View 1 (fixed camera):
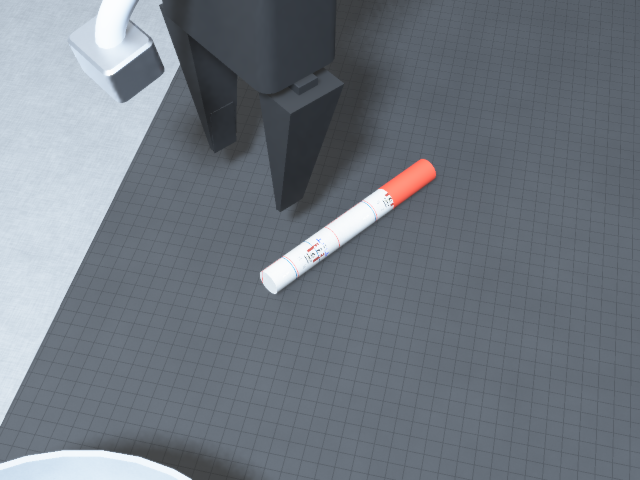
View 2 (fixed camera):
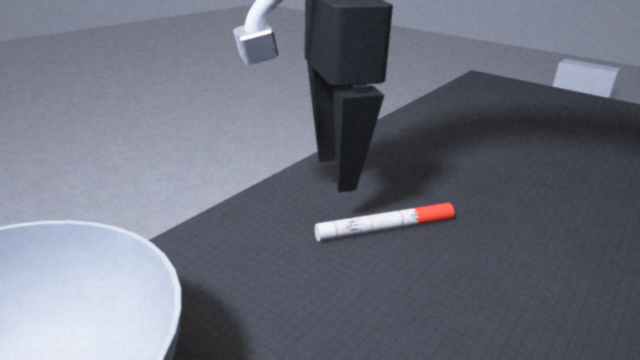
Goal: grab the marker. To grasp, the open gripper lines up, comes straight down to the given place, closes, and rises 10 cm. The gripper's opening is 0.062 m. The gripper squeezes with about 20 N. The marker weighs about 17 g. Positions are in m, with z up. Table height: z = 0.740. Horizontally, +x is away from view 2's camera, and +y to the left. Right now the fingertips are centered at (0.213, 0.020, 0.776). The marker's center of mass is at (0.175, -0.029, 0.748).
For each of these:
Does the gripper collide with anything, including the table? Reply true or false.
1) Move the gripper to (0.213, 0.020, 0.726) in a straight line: true
